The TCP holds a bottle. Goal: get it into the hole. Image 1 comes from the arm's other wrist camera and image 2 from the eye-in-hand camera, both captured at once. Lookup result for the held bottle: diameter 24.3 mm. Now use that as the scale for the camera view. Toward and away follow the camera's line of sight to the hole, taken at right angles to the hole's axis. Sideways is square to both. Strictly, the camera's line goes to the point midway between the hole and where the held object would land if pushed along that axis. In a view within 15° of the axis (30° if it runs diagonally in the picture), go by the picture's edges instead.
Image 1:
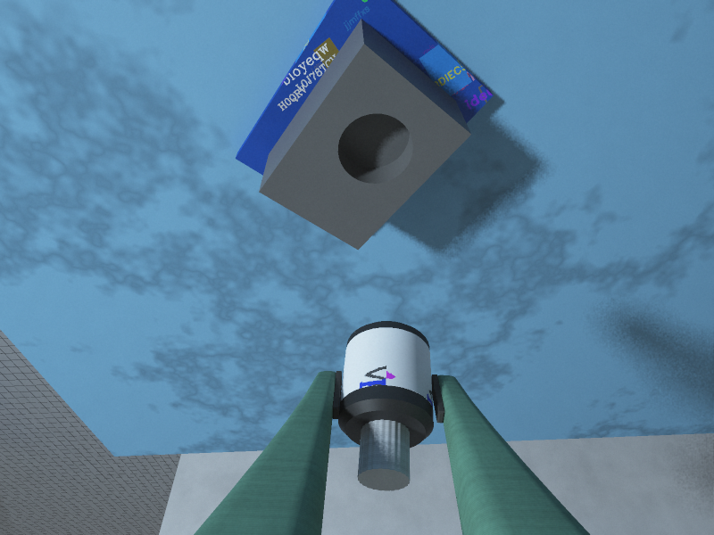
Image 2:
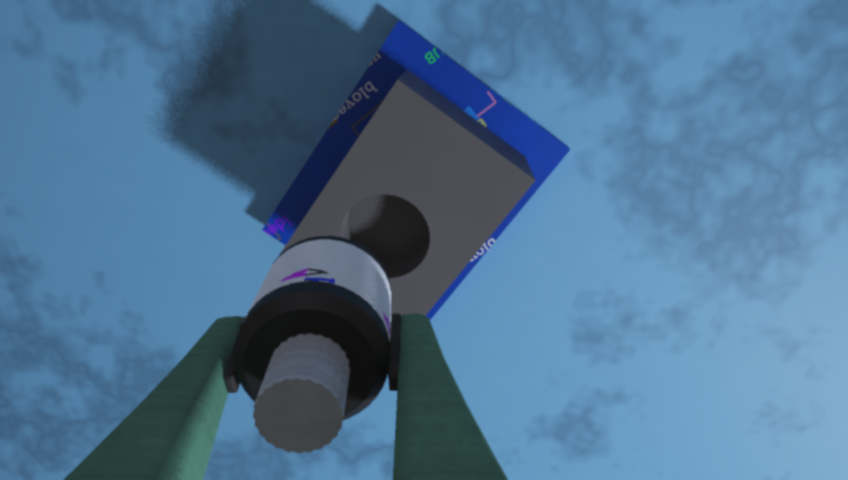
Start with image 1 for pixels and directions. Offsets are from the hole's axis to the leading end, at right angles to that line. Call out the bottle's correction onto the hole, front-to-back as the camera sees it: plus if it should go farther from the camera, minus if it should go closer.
-20 mm
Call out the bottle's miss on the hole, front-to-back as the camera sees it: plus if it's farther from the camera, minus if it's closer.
+20 mm
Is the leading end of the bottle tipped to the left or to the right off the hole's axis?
Right
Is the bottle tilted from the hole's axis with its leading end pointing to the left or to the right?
Right
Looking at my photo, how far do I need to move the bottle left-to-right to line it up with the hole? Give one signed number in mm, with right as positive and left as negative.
+2 mm
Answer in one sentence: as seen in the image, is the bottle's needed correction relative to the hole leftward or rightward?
Its needed correction is rightward.
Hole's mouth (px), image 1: (375, 150)
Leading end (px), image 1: (388, 343)
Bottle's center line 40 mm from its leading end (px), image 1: (383, 478)
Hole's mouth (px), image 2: (385, 237)
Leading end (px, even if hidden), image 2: (329, 289)
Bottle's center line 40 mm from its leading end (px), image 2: (298, 415)
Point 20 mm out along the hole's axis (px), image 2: (377, 260)
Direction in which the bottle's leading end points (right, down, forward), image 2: [-0.04, -0.35, 0.94]
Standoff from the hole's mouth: 83 mm
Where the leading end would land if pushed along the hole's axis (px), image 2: (381, 180)
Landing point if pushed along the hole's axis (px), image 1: (374, 193)
